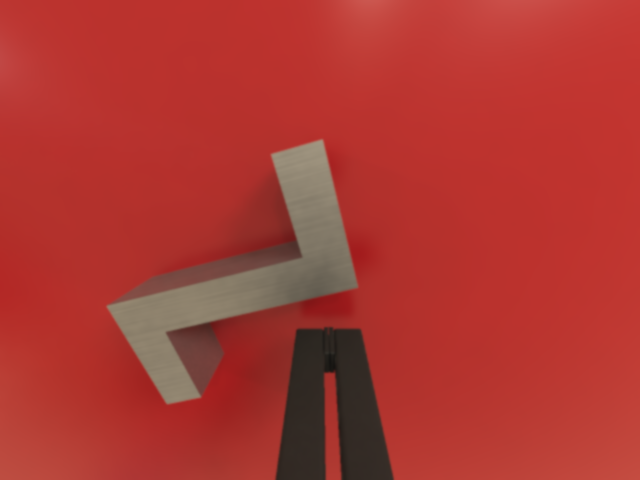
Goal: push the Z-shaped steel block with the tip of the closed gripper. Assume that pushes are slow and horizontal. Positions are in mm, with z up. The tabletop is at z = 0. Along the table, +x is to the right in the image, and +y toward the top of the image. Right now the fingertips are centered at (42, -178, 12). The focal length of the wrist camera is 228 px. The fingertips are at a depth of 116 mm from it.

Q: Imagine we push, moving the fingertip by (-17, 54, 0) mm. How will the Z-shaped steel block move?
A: It slides, and turns counterclockwise by about 30° (seen from above).

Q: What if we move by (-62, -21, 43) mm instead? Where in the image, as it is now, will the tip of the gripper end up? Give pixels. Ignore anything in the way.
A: (156, 469)

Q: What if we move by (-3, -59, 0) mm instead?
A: (321, 420)

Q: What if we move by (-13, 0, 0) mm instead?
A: (303, 335)
